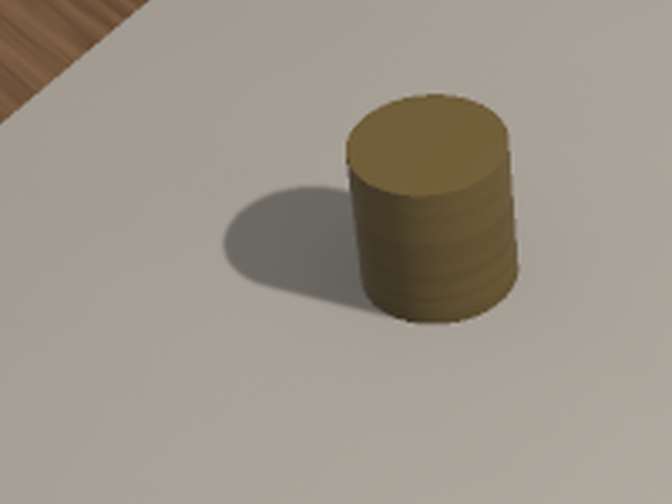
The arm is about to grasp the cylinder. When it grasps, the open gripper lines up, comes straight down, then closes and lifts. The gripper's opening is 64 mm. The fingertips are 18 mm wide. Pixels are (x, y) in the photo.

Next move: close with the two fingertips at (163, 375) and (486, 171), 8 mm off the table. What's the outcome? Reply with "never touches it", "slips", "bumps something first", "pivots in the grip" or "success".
success
